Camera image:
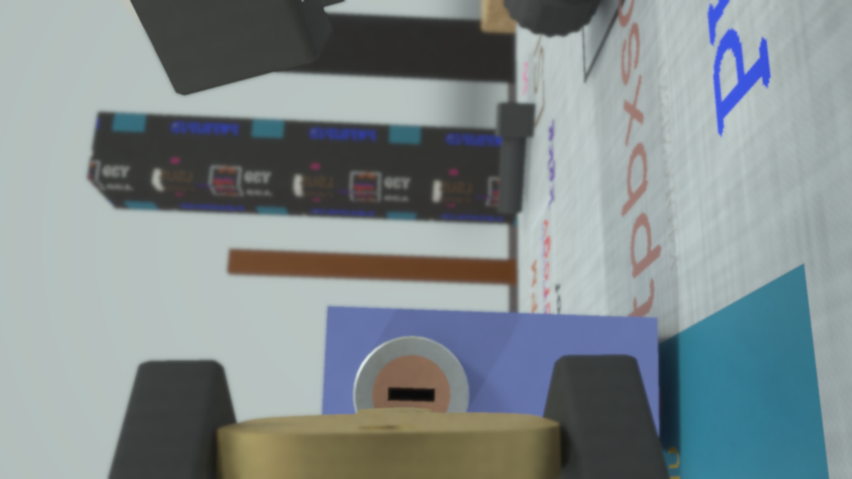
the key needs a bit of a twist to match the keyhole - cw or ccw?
cw
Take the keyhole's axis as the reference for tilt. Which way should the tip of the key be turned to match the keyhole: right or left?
Left
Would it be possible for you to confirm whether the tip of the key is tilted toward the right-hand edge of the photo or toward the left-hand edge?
It is tilted toward the right-hand edge.
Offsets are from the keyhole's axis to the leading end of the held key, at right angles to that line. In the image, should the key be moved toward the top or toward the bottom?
Top
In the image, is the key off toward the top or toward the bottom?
Bottom
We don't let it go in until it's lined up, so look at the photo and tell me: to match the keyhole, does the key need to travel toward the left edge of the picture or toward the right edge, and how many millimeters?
Toward the right edge, 2.8 mm
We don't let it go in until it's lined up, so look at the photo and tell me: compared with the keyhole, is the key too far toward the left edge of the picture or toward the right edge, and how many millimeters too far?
Toward the left edge, 2.8 mm
